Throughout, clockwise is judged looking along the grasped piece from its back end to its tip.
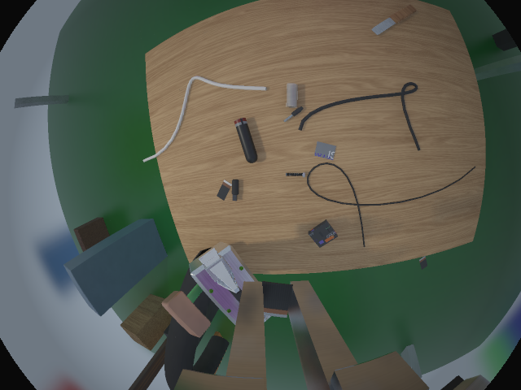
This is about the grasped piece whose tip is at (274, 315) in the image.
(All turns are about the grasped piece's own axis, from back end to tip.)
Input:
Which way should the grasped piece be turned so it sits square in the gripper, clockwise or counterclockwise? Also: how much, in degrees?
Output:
11° counterclockwise
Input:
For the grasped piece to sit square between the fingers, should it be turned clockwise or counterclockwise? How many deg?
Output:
11° counterclockwise
